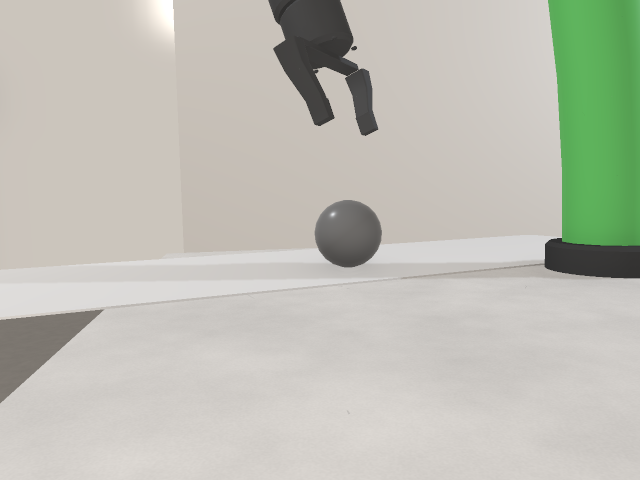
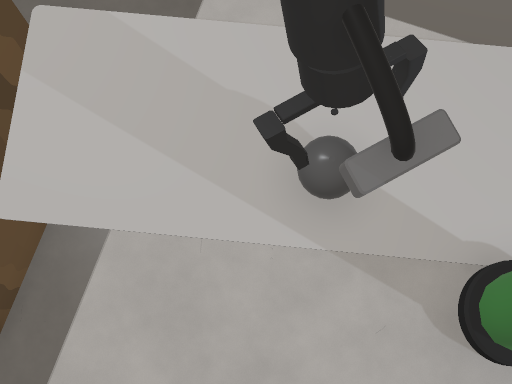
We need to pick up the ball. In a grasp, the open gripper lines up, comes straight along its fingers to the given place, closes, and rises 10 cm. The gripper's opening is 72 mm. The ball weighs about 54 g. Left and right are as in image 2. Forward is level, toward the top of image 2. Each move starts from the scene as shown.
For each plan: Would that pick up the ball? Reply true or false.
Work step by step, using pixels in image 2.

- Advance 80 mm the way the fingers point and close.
Open fingertips: [314, 209] and [386, 168]
Their height above the table: 40 mm
Way in: clear.
The fingers overlap it by 13 mm from their tips.
They meet a corner or a slope.
That's too steep for friction to hold.
Answer: false

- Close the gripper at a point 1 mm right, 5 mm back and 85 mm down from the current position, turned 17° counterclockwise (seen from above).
Open fingertips: [307, 200] and [361, 141]
Their height above the table: 31 mm
Way in: clear.
The fingers overlap it by 27 mm from their tips.
Width at the pads: 54 mm
Once gripped, the pads press on it head-on.
Weight: about 54 g
Center of mass: [328, 167]
The pads can hold that.
Answer: true

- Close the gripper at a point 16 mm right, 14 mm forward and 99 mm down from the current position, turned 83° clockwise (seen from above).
Open fingertips: [324, 123] and [374, 185]
Their height above the table: 16 mm
Way in: clear.
The fingers overlap it by 21 mm from their tips.
They only catch its edge, so the first finger pushes it aside.
Answer: false

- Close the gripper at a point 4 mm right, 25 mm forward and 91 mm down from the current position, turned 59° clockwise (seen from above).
Open fingertips: [300, 121] and [372, 158]
Their height above the table: 25 mm
Way in: clear.
The fingers overlap it by 14 mm from their tips.
They only catch its edge, so the first finger pushes it aside.
Answer: false

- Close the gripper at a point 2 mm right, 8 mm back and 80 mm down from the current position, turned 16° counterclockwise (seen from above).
Open fingertips: [307, 201] and [363, 143]
Their height above the table: 35 mm
Way in: clear.
The fingers overlap it by 24 mm from their tips.
Width at the pads: 53 mm
Once gripped, the pads press on it about 10° from head-on.
Weight: about 54 g
Center of mass: [328, 167]
The pads can hold that.
Answer: true

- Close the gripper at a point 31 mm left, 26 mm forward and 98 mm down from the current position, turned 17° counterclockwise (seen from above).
Open fingertips: [269, 168] and [323, 112]
Their height above the table: 17 mm
Way in: clear.
Between the pads: nothing. They close 6 mm to the side of it.
Answer: false

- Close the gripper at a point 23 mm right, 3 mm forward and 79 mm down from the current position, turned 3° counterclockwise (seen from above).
Open fingertips: [326, 181] and [394, 138]
Their height above the table: 36 mm
Way in: a finger hits the ball at [319, 164].
Answer: false

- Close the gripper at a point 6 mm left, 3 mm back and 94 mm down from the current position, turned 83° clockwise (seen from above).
Open fingertips: [300, 139] and [350, 202]
Their height above the table: 21 mm
Way in: clear.
The fingers overlap it by 35 mm from their tips.
Width at the pads: 55 mm
Once gripped, the pads press on it head-on.
Weight: about 54 g
Center of mass: [328, 167]
The pads can hold that.
Answer: true
